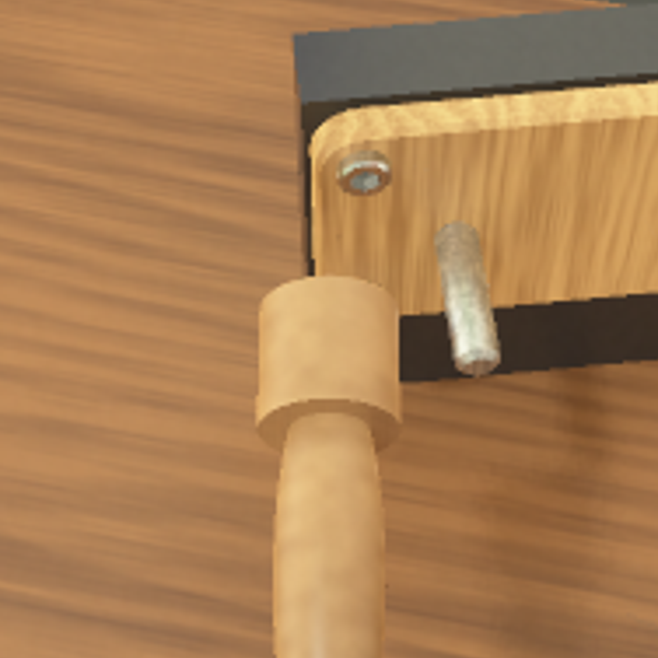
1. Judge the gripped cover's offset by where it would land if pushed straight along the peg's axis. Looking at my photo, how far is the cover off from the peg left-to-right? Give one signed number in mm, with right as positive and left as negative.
-14.5 mm

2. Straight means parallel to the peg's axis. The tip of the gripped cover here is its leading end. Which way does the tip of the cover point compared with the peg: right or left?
Right

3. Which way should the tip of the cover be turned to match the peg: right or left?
Left

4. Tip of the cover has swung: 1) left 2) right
2

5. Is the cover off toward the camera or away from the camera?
toward the camera

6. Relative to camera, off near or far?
Near

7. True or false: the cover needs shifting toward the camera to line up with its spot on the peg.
False

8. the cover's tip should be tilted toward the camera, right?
no

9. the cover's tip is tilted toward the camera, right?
yes
